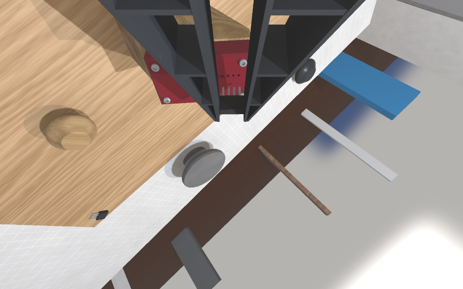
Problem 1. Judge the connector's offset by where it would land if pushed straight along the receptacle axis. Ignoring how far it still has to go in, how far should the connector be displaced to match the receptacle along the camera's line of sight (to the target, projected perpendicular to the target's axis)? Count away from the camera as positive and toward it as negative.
-5.1 mm
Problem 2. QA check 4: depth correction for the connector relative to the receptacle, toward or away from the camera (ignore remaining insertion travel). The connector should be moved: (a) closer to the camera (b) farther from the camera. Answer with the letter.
a
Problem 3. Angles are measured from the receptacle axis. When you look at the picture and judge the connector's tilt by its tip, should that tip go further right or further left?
The tip should go further left.
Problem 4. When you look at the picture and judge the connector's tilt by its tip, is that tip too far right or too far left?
The tip is too far right.
